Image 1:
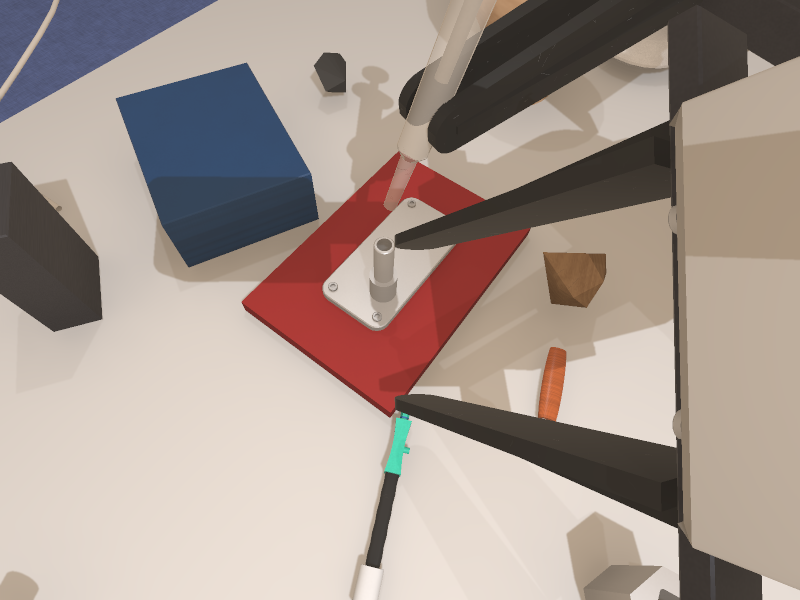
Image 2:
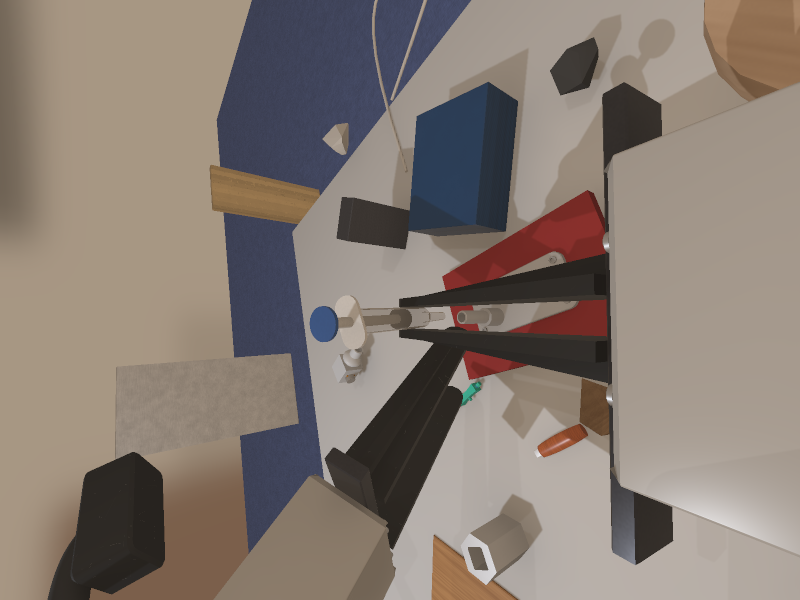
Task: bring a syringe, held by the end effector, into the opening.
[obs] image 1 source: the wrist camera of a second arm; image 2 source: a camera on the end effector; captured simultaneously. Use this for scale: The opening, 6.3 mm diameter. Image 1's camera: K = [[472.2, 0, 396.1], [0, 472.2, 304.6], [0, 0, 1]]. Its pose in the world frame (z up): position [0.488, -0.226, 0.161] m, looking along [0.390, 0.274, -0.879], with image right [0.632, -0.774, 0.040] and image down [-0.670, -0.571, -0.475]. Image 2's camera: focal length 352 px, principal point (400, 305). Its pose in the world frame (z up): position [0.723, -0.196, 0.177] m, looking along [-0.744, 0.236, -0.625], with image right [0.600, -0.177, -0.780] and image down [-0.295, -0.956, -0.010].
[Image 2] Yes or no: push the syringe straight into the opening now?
No. Swing the syringe's rear end 18.8° farther from the camera, pivoting on its tip. Shift the syringe 1.2 mm down in the image and 2.8 mm farther from the camera. Then slide it straight in.

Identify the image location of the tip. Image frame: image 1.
(389, 206)

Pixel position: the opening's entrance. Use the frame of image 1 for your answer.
(384, 244)

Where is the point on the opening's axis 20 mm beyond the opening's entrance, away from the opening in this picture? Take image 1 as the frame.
(385, 212)

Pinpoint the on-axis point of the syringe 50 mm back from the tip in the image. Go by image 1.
(441, 78)

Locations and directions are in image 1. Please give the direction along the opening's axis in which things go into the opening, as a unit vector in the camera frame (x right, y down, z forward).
[-0.04, 0.47, 0.88]

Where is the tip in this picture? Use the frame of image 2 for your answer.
(441, 315)

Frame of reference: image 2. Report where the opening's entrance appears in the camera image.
(461, 317)

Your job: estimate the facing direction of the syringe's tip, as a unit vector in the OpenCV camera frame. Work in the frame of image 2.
[0.54, -0.01, 0.84]

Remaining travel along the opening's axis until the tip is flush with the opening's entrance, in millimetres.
20.7 mm

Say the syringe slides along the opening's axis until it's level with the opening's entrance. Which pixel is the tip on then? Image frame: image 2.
(464, 315)

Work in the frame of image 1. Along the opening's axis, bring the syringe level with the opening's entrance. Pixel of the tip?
(388, 239)
